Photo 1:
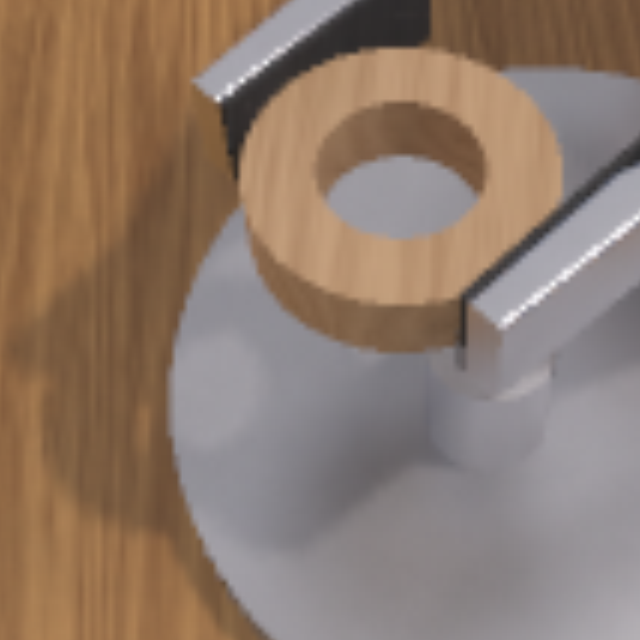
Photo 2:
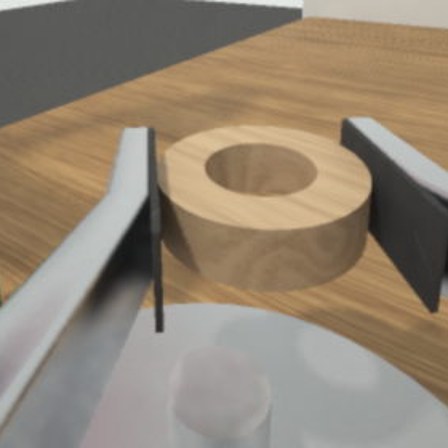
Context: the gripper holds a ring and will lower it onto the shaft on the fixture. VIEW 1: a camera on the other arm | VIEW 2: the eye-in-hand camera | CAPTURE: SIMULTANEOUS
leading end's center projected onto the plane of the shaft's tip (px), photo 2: [255, 348]
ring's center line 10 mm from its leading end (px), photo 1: [401, 179]
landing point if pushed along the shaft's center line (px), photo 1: [406, 339]
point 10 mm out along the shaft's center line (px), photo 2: [219, 349]
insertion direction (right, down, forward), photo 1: [0.05, 0.38, 0.92]

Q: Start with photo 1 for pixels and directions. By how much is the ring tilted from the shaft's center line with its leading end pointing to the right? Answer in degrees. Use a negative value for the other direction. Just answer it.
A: -1

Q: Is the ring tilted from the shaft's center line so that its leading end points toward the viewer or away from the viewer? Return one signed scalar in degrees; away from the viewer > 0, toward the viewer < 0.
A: 0
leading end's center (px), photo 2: [259, 220]
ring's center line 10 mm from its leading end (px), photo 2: [259, 178]
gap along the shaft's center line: 33.8 mm
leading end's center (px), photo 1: [401, 221]
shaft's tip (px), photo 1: [491, 341]
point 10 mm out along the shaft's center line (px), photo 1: [493, 309]
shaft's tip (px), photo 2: [219, 387]

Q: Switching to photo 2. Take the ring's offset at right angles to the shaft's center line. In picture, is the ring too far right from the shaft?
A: Yes

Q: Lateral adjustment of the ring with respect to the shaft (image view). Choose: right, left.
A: Left
